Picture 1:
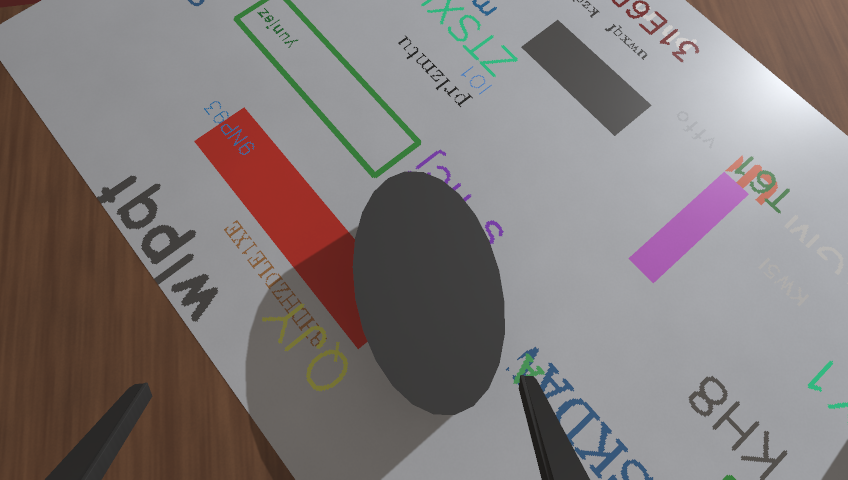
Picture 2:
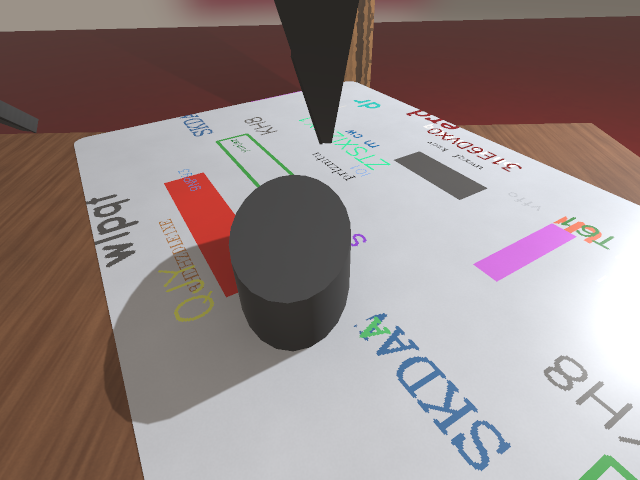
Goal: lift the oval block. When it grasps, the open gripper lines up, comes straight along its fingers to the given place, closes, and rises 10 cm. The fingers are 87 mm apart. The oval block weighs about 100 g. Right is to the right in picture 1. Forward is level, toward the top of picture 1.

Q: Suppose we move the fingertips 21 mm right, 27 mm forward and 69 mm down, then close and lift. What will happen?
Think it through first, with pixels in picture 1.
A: Open fingertips: [310, 316] and [536, 312]
Their height above the table: 19 mm
Way in: clear.
The fingers overlap it by 17 mm from their tips.
Width at the pads: 53 mm
Once gripped, the pads press on it about 10° from head-on.
Weight: about 100 g
Center of mass: [427, 292]
The pads can hold that.
Answer: It's held firmly, and lifts cleanly.
